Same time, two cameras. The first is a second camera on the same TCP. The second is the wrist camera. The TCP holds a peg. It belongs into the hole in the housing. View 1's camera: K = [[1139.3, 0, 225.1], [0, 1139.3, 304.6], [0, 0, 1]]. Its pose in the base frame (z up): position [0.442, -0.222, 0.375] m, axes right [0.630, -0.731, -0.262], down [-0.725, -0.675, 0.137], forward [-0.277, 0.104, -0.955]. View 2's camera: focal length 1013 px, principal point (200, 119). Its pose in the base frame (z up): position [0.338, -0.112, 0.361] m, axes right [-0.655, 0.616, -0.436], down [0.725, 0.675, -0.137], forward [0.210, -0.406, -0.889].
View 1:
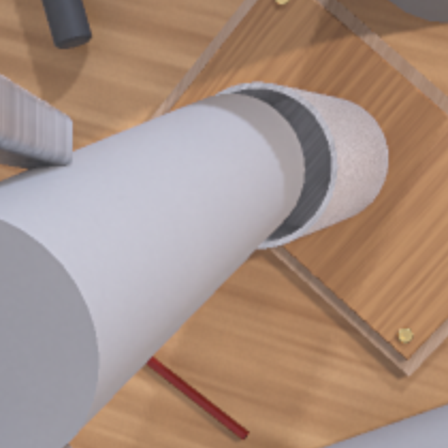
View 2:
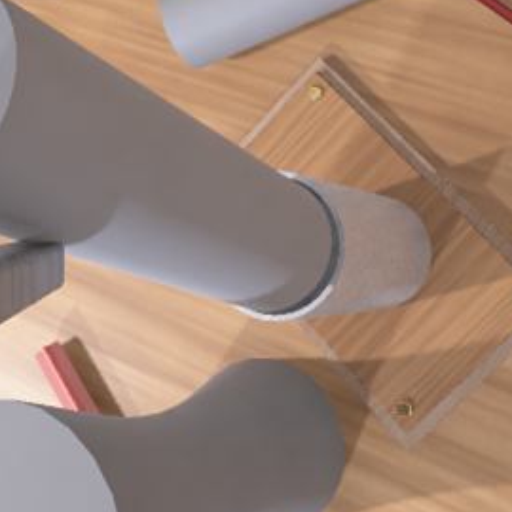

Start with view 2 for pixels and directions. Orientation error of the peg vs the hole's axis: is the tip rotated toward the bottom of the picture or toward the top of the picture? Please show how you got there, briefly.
Tip at (267, 243)
50 mm back along its center line: (168, 198)
If it were straight, that would be at (166, 236)
The difference has a component of 37.8 px toward the top of the picture
At about 5.34 px/mm, that's 37.8 / 5.34 = 7.1 mm
Its rear end leans asin(7.1 / 50) = 8° that way, so its tip points toward the bottom of the picture
Answer: down
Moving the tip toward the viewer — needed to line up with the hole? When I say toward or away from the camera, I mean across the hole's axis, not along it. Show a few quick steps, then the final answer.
View 2: tip at (267, 243), hole at (273, 244)
View 1: tip at (231, 168), hole at (255, 166)
Let g be the gap along the axis, d the offset away from view 2's camera, and s the offset downward in view 2
s ≈ -0.2 mm
In view 2 it looks 1.3 mm out along the axis: 0.37 g + 0.93 d = 1.3
In view 1 it looks 5.1 mm out along the axis: 0.24 g - 0.97 d - 0.06 s = 5.1
Solving: g = 10.3 mm, d = -2.7 mm
Answer: no
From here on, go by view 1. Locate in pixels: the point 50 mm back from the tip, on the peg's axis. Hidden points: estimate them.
(160, 216)
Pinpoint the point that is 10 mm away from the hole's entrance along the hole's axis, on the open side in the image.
(244, 167)
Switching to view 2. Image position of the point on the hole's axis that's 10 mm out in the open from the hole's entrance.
(257, 243)
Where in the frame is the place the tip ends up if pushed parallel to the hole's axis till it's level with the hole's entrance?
(283, 245)
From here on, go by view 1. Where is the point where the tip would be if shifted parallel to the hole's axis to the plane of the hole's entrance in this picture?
(243, 167)
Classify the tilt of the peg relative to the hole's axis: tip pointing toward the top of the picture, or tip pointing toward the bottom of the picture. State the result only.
up
